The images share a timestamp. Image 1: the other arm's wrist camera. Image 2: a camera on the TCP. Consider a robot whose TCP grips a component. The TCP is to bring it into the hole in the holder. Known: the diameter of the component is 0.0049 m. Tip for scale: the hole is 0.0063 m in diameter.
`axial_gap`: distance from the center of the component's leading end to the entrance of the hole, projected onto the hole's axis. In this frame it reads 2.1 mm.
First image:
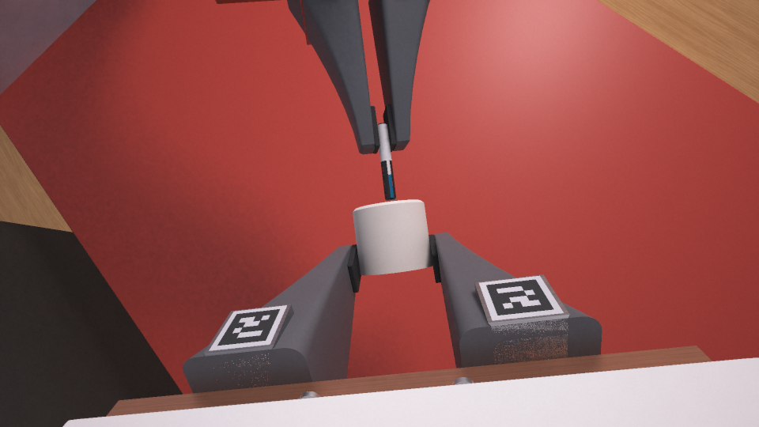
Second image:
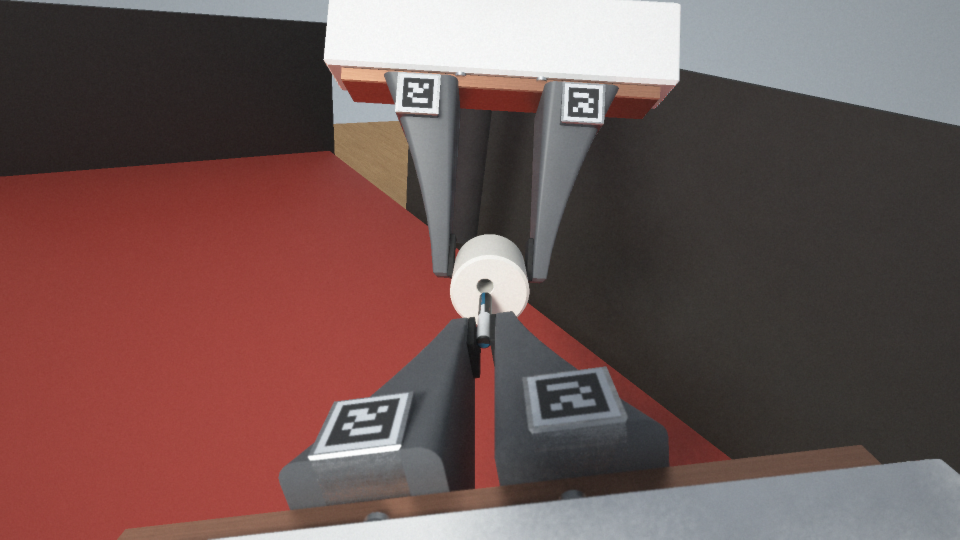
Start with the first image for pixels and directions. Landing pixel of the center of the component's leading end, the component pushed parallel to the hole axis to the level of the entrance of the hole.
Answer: (391, 205)
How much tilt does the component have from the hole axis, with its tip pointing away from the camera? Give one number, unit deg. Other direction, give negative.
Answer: -1
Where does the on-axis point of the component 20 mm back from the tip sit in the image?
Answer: (385, 154)
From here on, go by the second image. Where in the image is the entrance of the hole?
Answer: (485, 286)
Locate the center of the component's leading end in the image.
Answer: (485, 297)
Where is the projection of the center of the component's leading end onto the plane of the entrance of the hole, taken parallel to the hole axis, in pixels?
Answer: (485, 295)
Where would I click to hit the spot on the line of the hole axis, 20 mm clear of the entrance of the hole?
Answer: (484, 309)
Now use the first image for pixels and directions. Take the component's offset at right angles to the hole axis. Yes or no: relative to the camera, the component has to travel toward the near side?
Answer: Yes
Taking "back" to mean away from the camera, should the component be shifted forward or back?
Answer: forward
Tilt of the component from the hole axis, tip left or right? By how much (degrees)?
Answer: 1 deg left
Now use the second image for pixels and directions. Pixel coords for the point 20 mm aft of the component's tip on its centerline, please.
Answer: (484, 322)
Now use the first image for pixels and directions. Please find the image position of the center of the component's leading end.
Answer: (390, 200)
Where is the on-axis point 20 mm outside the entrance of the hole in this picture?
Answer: (385, 157)
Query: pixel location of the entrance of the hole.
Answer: (391, 204)
